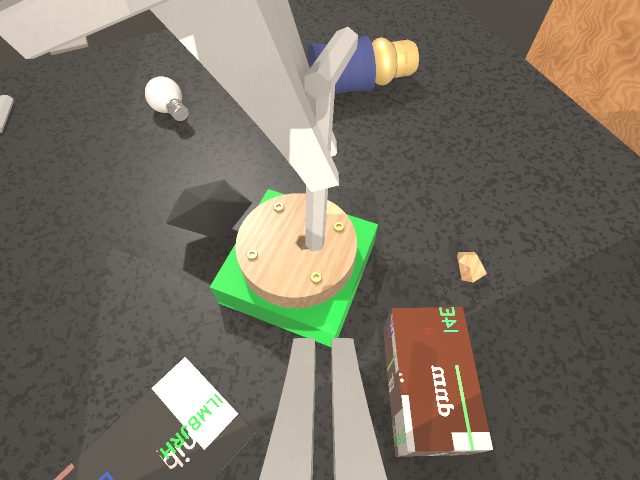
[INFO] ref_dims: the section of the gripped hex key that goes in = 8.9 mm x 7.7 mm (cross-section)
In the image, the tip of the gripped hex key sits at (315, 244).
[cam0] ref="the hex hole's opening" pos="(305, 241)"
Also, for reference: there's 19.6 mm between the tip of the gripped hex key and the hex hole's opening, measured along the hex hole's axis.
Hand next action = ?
Tilt the gripped hex key's top 3° left and 8° toward the camera, pivoting on its tip. Turn it 3° clockwise, as seen from its top. Shift the gripped hex key 4.6 mm left and 13.7 mm away from the camera. Then push it straight in.
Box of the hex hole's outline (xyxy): [296, 234, 313, 249]
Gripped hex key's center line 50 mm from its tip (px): (318, 158)
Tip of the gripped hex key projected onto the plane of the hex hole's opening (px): (315, 264)
